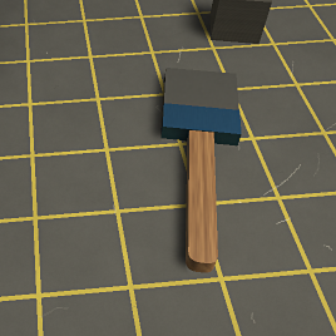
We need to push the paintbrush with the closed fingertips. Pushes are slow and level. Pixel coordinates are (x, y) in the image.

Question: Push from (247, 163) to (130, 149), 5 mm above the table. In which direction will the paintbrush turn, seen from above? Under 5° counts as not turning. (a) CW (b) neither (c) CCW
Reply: a
